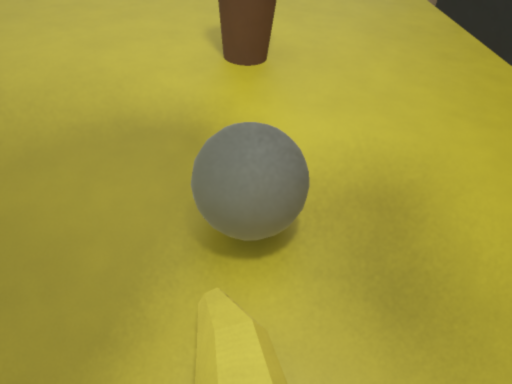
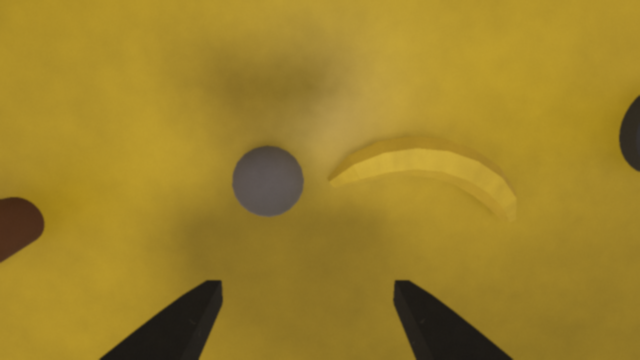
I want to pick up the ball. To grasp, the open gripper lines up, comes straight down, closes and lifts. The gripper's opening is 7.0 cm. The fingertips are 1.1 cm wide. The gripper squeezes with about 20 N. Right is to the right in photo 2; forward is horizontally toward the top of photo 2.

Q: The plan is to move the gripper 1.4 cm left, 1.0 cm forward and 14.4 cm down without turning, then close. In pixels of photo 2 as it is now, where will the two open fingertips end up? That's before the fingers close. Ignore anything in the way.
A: (250, 183) and (335, 184)

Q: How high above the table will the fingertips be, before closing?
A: 3.8 cm

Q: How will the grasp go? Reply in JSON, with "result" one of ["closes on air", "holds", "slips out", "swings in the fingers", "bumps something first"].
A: {"result": "bumps something first"}

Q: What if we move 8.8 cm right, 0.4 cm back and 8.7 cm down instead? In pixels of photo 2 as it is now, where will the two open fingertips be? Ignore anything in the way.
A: (389, 223) and (492, 223)

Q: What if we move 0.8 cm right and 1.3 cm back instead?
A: (244, 319) and (411, 319)

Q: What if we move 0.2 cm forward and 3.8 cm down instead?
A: (241, 246) and (376, 247)

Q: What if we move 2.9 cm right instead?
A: (294, 289) and (463, 289)
